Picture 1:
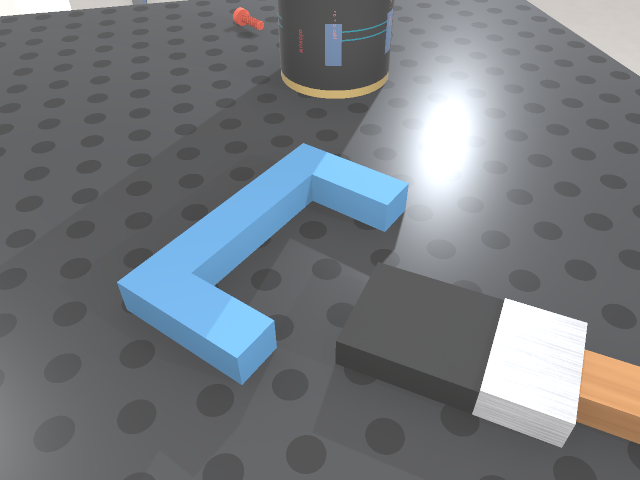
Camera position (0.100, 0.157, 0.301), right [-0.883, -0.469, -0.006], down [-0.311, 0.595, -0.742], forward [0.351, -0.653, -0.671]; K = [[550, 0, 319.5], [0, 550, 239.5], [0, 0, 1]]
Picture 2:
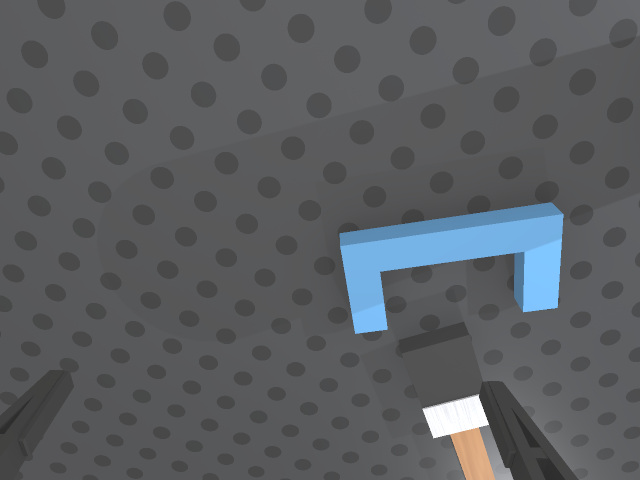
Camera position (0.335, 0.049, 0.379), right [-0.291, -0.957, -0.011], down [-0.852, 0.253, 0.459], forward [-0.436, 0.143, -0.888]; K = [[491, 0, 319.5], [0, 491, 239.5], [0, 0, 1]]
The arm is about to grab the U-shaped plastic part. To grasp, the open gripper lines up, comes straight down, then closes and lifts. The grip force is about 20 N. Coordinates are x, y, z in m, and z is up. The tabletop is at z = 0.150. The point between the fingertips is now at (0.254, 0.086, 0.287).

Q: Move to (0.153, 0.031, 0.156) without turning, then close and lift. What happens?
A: A finger hits the U-shaped plastic part on the way in.

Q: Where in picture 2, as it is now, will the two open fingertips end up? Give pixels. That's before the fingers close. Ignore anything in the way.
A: (358, 323) and (540, 328)
